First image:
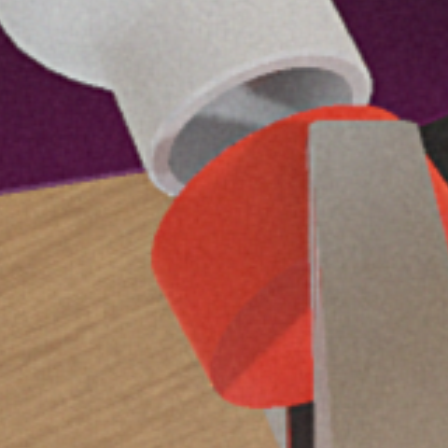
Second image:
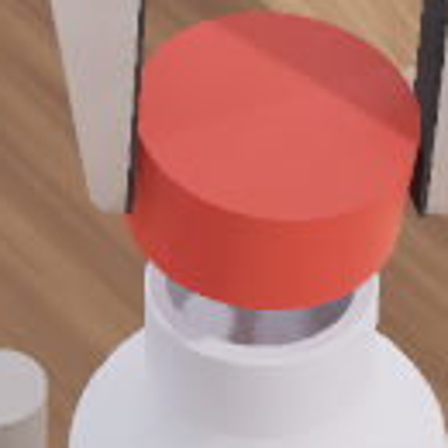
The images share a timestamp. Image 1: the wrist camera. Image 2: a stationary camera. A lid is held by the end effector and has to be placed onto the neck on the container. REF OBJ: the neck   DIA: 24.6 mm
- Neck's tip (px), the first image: (261, 132)
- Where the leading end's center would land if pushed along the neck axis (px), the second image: (258, 268)
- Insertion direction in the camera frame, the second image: [0.08, 0.66, 0.75]
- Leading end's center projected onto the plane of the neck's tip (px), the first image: (249, 136)

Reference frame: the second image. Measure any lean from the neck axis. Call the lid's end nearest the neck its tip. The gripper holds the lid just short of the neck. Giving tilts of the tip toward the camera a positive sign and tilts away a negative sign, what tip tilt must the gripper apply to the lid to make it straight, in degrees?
+3°

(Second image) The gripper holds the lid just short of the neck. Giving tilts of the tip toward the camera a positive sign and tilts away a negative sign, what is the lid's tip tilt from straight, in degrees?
-3°
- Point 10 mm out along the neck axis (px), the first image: (298, 211)
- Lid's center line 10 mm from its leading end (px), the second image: (272, 140)
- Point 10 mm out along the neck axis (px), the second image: (262, 209)

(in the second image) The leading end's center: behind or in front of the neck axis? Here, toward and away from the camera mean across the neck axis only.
Behind

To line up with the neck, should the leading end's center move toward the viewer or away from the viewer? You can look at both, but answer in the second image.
Toward
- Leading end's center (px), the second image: (260, 206)

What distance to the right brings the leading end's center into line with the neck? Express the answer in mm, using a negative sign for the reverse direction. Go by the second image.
0.3
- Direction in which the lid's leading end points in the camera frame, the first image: [-0.41, -0.75, 0.52]

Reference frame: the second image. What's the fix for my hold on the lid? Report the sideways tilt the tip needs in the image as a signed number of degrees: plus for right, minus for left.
6°
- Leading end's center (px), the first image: (282, 208)
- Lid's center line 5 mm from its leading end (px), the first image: (305, 245)
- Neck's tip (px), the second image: (261, 277)

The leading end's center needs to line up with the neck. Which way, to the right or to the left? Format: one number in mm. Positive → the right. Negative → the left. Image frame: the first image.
1.3

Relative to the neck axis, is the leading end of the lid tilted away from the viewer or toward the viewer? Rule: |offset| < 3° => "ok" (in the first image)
Away

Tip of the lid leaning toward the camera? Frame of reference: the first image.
No

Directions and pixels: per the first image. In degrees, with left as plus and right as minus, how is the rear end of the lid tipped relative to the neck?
-6°

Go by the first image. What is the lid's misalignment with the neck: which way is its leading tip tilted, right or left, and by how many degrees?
Left, 6 degrees
